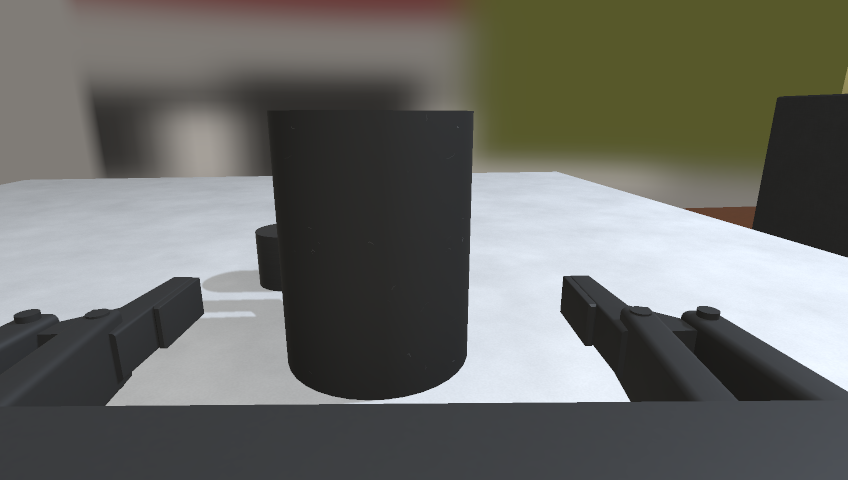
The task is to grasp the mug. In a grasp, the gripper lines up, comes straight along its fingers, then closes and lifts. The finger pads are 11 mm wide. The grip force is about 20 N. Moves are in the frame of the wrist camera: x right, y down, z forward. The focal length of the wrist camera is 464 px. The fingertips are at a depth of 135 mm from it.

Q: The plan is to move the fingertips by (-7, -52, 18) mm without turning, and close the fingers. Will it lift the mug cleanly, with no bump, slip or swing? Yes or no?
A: Yes
